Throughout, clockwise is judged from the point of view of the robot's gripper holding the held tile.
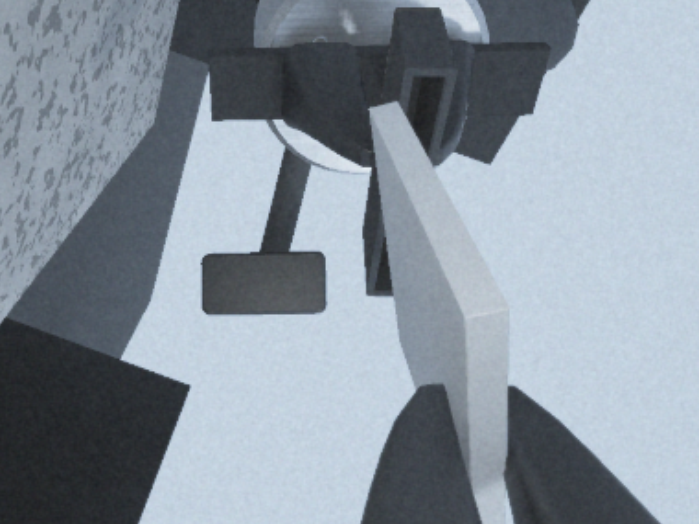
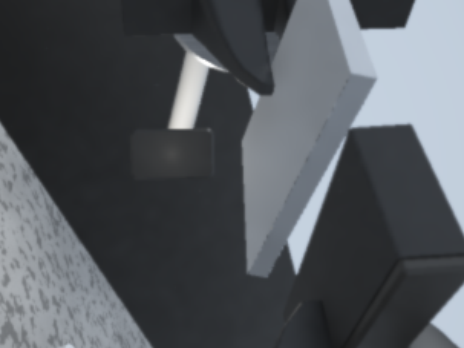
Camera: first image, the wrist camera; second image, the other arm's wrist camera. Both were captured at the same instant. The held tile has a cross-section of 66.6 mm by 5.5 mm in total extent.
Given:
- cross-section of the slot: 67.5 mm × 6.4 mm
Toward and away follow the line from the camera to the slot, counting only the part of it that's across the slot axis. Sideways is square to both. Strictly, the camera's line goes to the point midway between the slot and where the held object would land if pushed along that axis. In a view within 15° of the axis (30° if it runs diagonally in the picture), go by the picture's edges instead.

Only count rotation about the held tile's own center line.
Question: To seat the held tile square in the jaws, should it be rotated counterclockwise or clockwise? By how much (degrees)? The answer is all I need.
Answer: Clockwise, 12 degrees
